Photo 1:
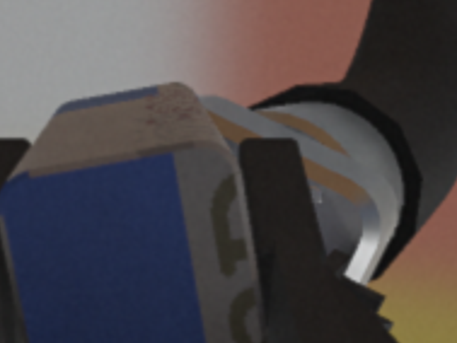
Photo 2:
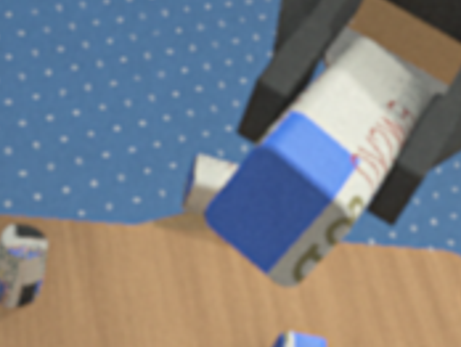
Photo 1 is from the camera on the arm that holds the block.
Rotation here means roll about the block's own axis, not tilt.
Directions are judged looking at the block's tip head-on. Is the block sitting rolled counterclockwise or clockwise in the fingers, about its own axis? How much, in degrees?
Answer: clockwise, 10°
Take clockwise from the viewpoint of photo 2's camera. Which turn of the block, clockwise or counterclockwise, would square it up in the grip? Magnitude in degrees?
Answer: counterclockwise, 10°
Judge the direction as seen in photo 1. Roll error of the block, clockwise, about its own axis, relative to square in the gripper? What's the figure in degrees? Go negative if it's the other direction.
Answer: -10
